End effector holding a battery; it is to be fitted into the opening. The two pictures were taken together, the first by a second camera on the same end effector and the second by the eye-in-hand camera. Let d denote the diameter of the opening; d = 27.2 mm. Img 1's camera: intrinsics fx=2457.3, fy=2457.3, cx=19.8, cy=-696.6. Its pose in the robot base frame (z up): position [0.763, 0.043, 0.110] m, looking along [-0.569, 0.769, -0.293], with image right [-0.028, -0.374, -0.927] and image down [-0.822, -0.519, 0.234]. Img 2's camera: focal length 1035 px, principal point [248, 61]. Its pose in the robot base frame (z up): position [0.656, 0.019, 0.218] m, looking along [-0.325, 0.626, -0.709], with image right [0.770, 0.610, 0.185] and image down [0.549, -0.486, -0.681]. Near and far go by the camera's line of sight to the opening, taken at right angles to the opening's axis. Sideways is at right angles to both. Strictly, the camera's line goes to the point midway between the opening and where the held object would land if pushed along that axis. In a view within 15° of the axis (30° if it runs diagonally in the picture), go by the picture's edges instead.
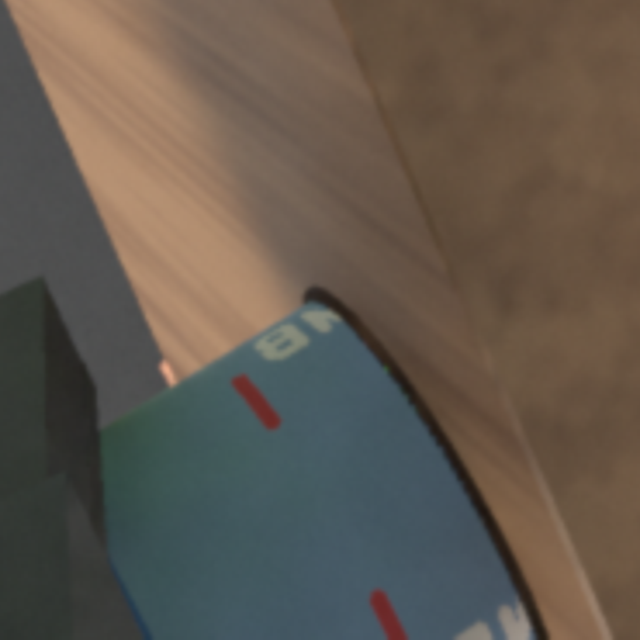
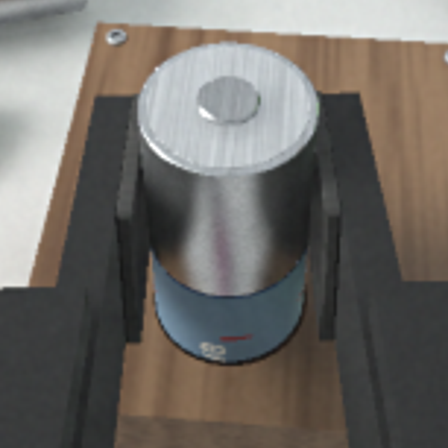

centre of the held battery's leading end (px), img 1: [424, 500]
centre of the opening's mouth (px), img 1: [425, 494]
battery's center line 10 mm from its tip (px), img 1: [286, 589]
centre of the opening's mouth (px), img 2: [230, 296]
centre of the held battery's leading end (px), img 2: [229, 295]
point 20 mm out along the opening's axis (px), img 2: [230, 229]
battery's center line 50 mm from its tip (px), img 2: [228, 103]
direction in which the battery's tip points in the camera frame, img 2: [-0.01, 0.71, 0.71]
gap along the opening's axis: 0.02 cm
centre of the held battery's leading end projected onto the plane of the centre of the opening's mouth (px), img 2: [229, 296]
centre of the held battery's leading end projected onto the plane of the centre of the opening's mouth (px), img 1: [427, 498]
